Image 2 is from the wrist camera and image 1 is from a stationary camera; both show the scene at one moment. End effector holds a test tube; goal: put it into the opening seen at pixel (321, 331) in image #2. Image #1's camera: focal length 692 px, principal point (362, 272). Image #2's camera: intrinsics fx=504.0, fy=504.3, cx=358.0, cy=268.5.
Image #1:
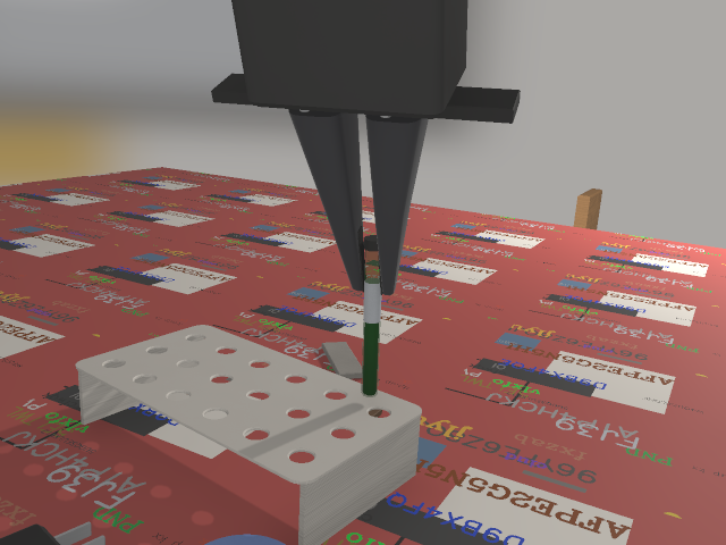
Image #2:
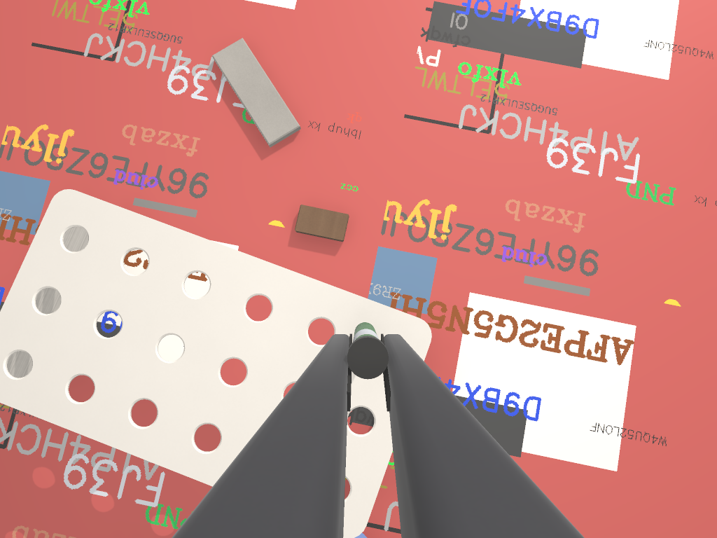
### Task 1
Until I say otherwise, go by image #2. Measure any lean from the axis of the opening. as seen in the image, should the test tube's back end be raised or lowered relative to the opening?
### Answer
it should be raised.

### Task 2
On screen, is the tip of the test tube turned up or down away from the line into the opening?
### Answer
up

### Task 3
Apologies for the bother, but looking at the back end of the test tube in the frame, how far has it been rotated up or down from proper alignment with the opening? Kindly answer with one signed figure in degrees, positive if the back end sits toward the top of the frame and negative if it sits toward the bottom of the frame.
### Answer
-4°

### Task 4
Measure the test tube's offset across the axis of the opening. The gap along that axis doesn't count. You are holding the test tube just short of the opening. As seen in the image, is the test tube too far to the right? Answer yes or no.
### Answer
Yes
